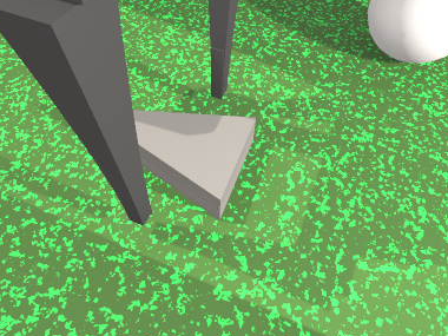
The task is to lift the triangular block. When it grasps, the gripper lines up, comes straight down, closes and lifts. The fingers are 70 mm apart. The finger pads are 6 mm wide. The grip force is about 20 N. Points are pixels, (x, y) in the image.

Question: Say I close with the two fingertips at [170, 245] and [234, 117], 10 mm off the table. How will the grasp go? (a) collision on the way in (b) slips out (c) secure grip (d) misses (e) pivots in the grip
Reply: c
